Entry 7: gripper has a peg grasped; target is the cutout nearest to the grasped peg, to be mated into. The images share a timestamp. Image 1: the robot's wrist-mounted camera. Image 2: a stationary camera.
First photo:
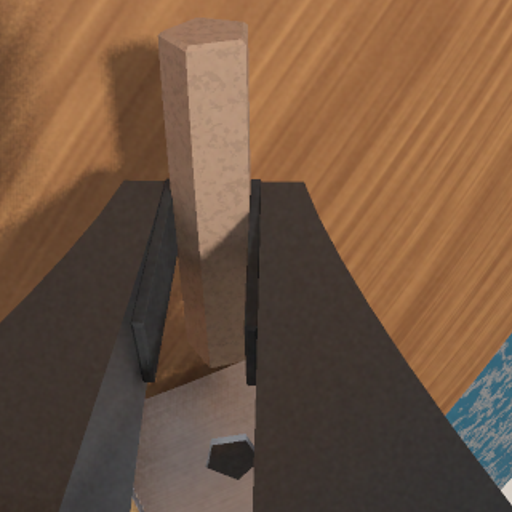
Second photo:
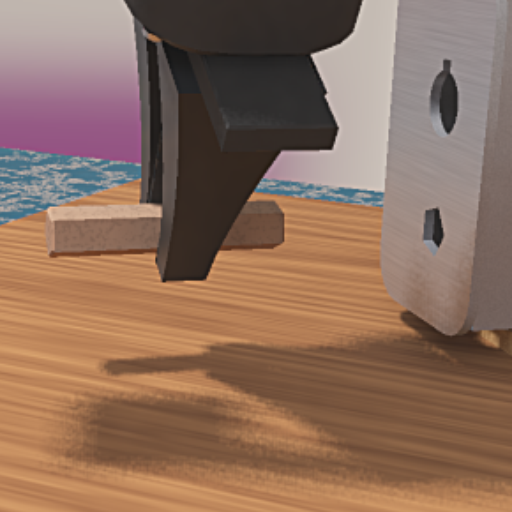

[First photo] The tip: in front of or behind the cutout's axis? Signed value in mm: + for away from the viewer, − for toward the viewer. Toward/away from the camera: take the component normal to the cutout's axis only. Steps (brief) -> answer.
The first photo: tip at (224, 344), cutout at (232, 455)
The second photo: tip at (278, 225), cutout at (432, 230)
Let g be the gap along the axis, d the offset away from the first photo's camera, and s the offset to the right in the first photo
s ≈ 0.0 mm
In the first photo it looks 19.1 mm out along the axis: 0.53 g + 0.85 d = 19.1
In the second photo it looks 36.6 mm out along the axis: 0.9 g + 0.26 d + 0.34 s = 36.6
Solving: g = 41.7 mm, d = -3.5 mm
Answer: -3.5
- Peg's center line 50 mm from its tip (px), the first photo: (208, 71)
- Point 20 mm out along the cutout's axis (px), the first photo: (228, 403)
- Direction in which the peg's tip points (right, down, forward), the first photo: [0.00, 0.90, 0.44]
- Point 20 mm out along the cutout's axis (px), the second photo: (358, 233)
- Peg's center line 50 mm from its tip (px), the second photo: (72, 232)
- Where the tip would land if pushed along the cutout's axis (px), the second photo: (436, 219)
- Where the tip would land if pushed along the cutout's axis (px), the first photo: (233, 467)
